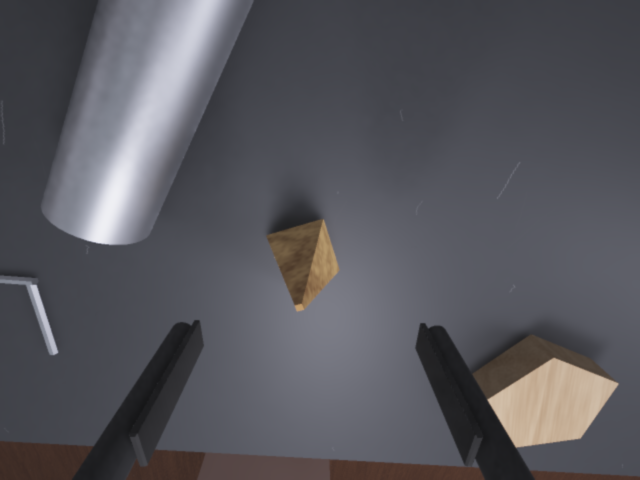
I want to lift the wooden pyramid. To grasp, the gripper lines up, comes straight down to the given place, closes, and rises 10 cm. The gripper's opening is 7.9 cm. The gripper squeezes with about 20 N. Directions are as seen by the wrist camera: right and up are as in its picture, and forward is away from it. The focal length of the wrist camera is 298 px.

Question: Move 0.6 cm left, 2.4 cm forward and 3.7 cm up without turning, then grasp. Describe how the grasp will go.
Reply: The fingers miss it, and close on air.

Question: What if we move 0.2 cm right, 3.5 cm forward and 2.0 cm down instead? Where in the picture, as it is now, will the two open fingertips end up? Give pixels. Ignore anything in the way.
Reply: (235, 352) and (398, 353)

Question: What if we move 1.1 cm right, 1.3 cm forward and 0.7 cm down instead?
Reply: (240, 340) and (432, 342)

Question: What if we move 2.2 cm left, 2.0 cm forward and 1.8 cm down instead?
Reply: (169, 360) and (350, 361)

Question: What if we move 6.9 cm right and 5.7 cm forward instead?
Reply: (366, 300) and (506, 303)
